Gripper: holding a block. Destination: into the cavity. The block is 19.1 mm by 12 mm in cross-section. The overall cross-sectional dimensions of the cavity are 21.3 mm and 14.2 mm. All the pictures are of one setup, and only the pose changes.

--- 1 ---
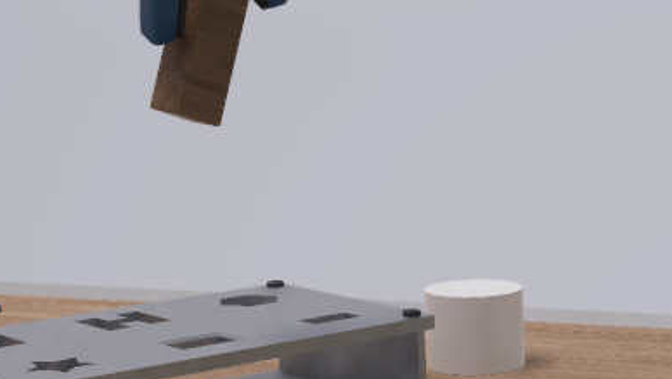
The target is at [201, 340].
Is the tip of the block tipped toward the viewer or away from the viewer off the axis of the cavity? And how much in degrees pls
9 degrees toward
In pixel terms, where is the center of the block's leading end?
[185, 117]
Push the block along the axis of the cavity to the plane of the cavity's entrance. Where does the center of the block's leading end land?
[202, 340]
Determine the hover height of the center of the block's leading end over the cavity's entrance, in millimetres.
72

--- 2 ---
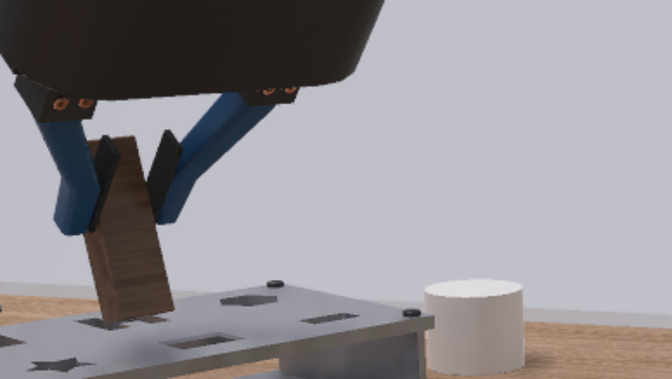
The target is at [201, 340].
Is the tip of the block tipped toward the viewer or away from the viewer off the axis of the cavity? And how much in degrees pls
12 degrees toward
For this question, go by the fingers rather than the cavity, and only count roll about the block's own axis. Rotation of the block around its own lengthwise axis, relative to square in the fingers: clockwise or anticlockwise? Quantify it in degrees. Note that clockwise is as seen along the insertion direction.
1 degree anticlockwise
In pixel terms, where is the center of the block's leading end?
[139, 317]
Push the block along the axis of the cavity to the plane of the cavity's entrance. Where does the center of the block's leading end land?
[141, 343]
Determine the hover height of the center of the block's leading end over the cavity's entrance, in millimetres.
9

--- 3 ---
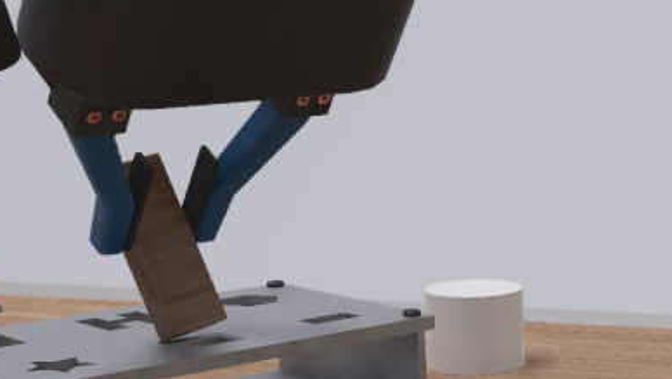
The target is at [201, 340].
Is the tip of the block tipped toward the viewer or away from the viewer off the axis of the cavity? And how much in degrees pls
13 degrees toward
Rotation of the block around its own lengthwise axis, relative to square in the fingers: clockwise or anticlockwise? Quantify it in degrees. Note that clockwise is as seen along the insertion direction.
2 degrees clockwise
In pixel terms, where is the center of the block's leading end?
[194, 330]
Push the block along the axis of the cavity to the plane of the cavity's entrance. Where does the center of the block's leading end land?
[195, 341]
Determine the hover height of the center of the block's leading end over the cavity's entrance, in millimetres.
3

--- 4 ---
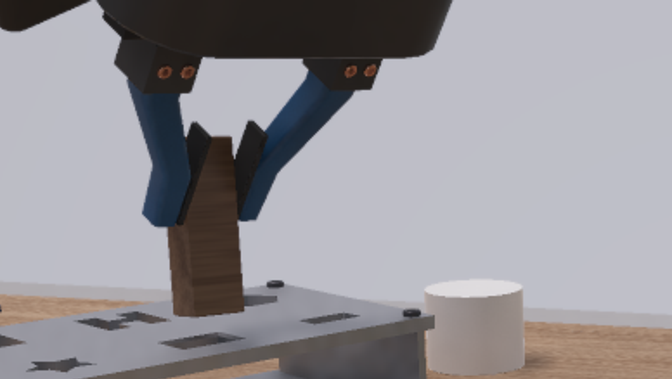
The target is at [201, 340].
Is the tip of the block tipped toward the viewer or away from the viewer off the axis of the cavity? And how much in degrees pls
6 degrees toward
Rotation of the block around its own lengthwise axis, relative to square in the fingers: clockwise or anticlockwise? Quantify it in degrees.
2 degrees clockwise
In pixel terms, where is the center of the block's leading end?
[209, 314]
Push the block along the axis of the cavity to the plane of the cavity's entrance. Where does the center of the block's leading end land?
[211, 336]
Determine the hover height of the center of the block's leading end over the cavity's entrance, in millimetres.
8

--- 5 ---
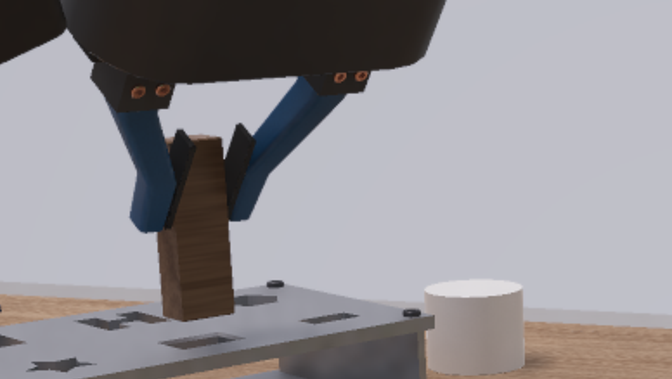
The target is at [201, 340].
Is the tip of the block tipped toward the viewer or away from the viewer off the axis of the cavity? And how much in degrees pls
0 degrees
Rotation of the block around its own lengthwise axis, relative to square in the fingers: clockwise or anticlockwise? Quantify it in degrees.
0 degrees
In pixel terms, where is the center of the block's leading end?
[199, 315]
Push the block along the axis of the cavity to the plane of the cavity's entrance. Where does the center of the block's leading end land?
[201, 340]
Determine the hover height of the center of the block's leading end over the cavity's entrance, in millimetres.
8

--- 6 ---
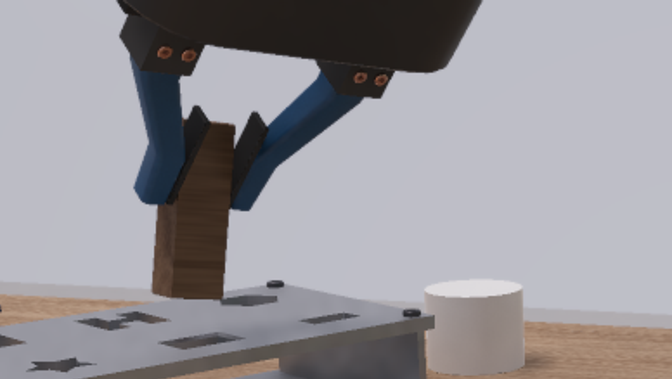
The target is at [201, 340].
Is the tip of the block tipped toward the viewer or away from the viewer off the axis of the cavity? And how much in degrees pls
5 degrees toward
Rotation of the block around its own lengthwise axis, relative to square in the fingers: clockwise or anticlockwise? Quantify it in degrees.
0 degrees
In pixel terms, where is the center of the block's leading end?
[187, 297]
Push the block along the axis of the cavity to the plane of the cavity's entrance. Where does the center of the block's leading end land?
[190, 337]
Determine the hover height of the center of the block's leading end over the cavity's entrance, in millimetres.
13

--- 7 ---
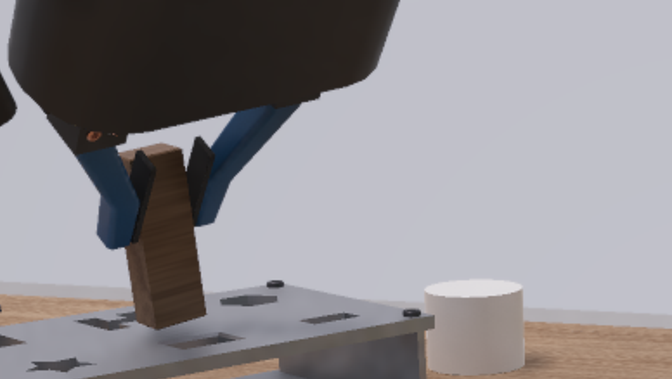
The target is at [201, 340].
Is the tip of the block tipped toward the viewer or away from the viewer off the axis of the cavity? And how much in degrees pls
7 degrees away
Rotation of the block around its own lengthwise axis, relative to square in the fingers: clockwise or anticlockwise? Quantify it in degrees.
0 degrees
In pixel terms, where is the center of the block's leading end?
[172, 319]
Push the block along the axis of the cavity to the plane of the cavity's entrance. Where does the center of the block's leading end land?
[173, 331]
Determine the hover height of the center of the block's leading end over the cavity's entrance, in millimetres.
4

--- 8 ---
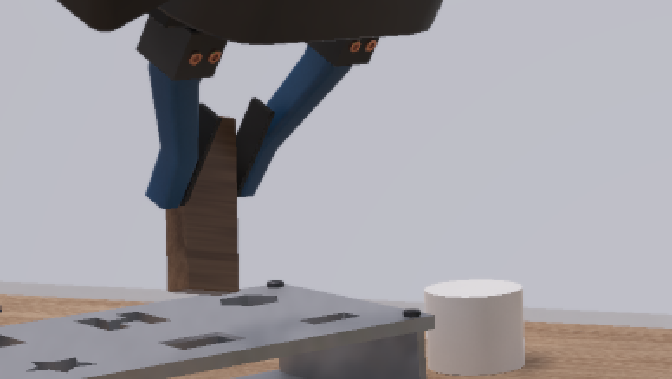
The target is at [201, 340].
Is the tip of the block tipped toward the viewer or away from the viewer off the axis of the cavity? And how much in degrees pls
17 degrees toward
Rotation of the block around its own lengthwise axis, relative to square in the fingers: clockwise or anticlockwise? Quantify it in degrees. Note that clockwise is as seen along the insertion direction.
13 degrees clockwise
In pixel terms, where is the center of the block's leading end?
[203, 292]
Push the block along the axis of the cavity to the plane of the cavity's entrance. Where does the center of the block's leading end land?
[207, 339]
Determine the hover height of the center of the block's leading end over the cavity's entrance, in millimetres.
16
